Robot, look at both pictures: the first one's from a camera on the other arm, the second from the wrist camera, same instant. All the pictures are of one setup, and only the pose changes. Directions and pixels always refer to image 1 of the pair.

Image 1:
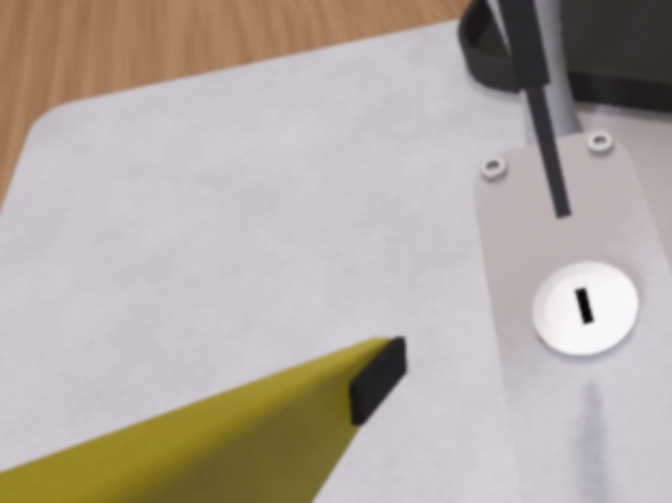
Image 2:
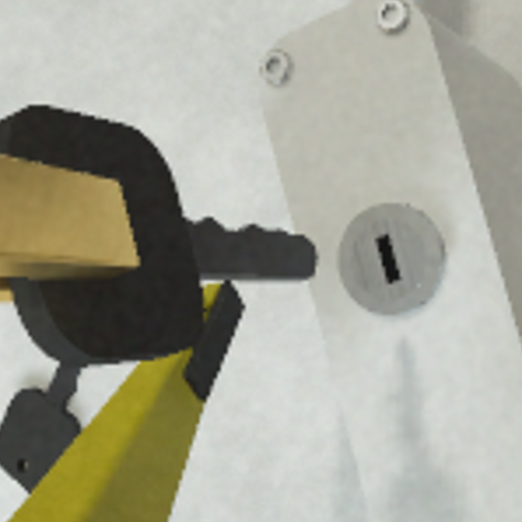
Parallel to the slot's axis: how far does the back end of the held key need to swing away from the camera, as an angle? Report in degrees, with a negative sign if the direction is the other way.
0
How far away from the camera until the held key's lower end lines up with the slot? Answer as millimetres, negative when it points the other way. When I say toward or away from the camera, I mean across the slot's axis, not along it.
0.0

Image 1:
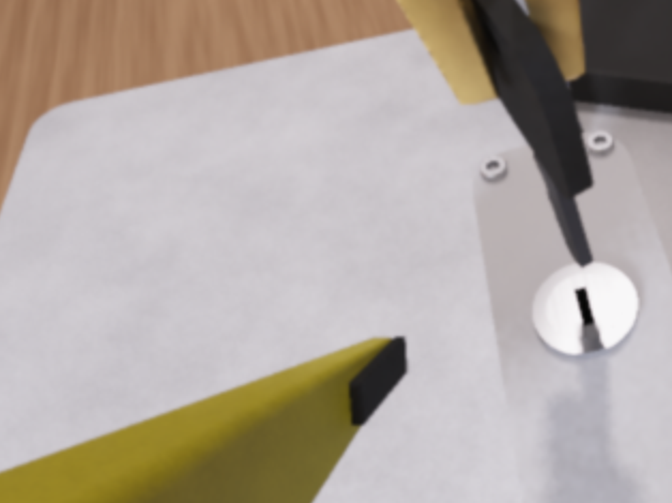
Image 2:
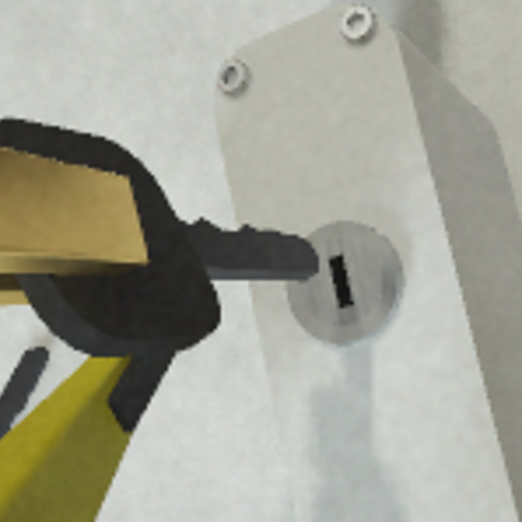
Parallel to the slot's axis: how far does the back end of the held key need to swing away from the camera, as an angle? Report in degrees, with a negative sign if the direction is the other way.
6
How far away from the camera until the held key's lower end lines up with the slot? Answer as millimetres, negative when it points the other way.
-2.3
